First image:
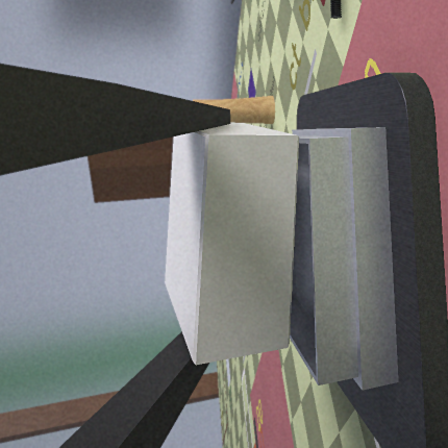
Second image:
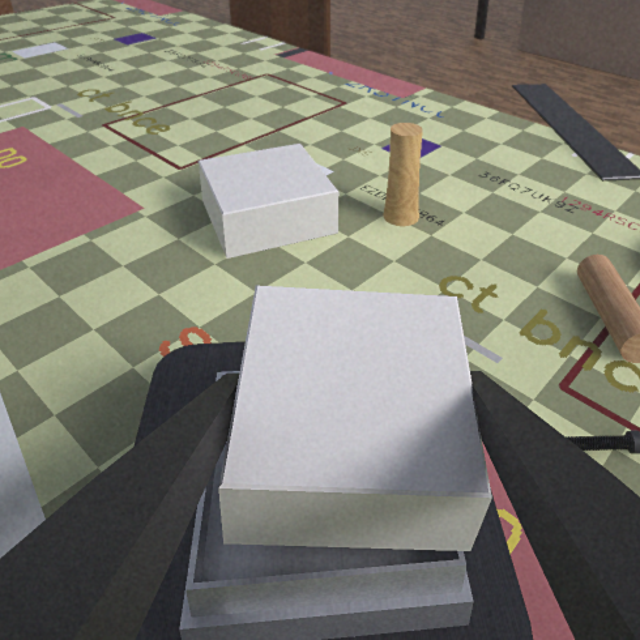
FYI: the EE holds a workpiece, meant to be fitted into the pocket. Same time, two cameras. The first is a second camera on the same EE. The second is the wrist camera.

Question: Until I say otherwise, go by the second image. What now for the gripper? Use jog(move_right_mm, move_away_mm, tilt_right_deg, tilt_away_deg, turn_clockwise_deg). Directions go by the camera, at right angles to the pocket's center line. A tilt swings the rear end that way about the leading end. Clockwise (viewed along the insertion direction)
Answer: jog(-6.1, -0.3, -3, 7, -5)
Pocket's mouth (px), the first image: [286, 235]
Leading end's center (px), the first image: [263, 216]
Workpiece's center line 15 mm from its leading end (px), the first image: [210, 219]
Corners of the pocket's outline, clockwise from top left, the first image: [266, 140], [308, 143], [316, 377], [270, 302]
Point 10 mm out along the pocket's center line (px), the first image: [251, 239]
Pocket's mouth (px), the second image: [323, 454]
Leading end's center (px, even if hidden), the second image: [349, 434]
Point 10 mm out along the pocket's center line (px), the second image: [323, 425]
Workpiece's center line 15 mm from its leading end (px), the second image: [354, 395]
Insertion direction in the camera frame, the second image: [-0.03, 0.88, 0.48]
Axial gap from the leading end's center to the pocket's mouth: 6 mm
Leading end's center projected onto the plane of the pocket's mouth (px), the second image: [349, 453]
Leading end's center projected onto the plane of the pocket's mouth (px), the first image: [285, 214]
